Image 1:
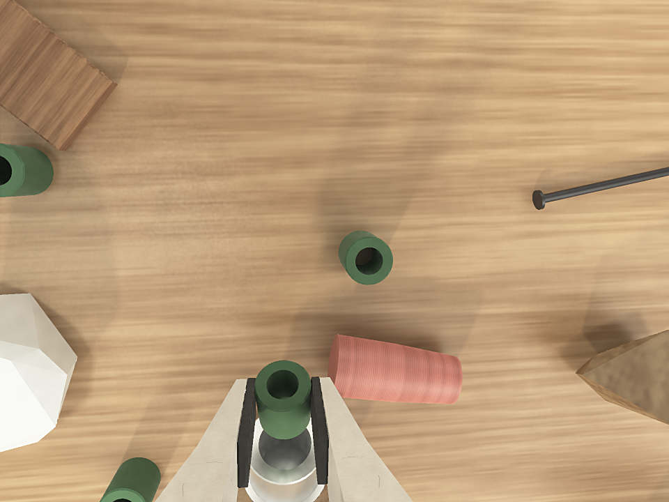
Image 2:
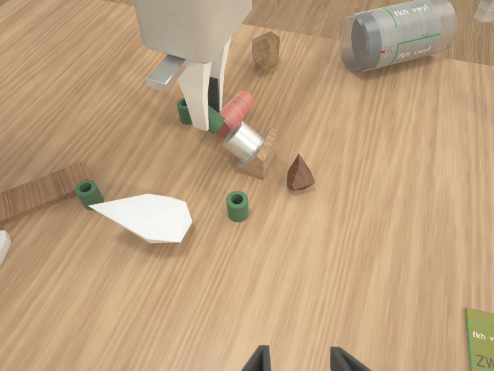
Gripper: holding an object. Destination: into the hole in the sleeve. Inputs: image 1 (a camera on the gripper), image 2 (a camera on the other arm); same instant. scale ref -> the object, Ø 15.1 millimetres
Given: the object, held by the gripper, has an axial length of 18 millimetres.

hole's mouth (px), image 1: (285, 443)
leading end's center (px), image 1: (285, 413)
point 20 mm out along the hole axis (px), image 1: (284, 411)
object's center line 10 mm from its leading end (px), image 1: (283, 398)
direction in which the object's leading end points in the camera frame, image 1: [-0.04, 0.68, 0.73]
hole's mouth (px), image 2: (232, 133)
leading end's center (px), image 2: (218, 126)
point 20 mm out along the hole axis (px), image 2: (211, 116)
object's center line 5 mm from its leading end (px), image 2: (213, 122)
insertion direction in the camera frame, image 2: [0.76, 0.59, 0.29]
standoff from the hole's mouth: 11.1 mm
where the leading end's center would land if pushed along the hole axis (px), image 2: (229, 135)
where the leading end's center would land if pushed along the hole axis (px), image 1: (285, 430)

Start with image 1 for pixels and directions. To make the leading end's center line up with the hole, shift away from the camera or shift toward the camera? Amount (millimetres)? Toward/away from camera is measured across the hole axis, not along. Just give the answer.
toward, 3.9 mm

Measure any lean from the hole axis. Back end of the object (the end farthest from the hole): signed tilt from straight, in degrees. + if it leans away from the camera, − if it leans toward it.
-2°

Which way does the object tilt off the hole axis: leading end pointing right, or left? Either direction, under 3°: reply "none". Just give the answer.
none

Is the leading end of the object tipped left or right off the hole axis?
right
